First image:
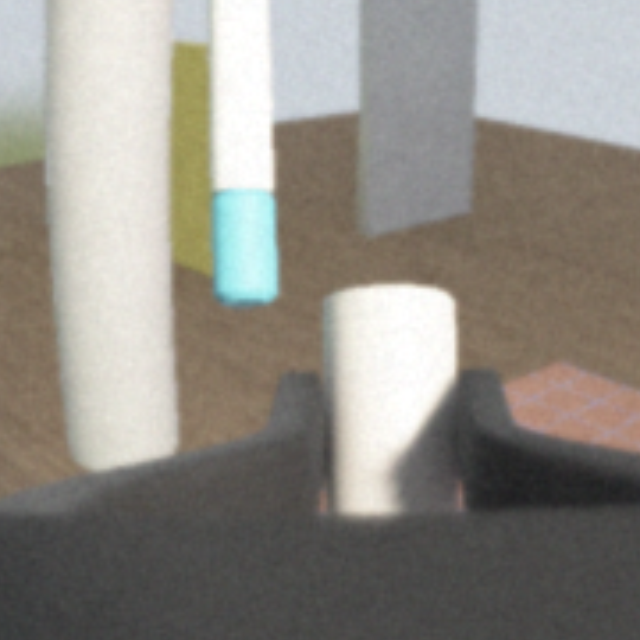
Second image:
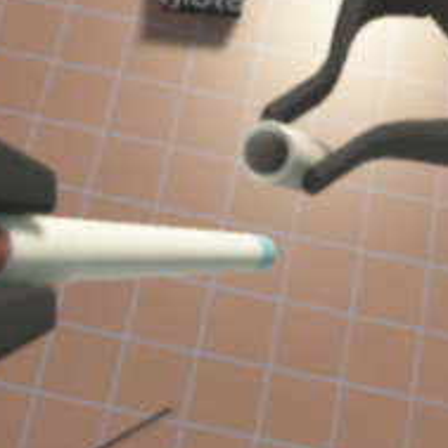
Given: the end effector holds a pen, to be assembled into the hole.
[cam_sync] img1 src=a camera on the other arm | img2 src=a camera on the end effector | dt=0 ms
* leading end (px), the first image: (245, 303)
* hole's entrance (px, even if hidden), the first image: (388, 300)
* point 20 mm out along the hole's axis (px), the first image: (384, 136)
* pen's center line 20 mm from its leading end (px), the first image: (240, 156)
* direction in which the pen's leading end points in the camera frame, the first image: [0.05, 0.99, -0.12]
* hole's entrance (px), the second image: (266, 152)
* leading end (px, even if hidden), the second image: (259, 253)
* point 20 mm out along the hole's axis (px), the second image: (239, 144)
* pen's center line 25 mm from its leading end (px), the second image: (232, 252)
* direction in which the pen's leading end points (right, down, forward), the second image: [0.28, 0.01, 0.96]
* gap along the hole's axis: 3.5 mm
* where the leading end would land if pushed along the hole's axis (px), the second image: (263, 253)
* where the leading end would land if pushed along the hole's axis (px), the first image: (245, 329)
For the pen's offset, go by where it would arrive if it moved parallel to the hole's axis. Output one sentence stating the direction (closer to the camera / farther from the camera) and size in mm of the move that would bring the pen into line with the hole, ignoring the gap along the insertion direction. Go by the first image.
Move it 16.5 mm closer to the camera.
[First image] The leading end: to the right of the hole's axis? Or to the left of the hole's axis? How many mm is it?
17.3 mm left
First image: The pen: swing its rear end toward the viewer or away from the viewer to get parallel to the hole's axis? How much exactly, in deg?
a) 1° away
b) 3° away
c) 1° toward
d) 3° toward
b
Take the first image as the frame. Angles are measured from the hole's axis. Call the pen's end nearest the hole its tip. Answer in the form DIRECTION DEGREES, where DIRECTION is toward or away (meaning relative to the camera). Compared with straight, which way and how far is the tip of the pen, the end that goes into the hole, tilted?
away 3
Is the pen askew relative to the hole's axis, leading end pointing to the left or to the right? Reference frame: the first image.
right
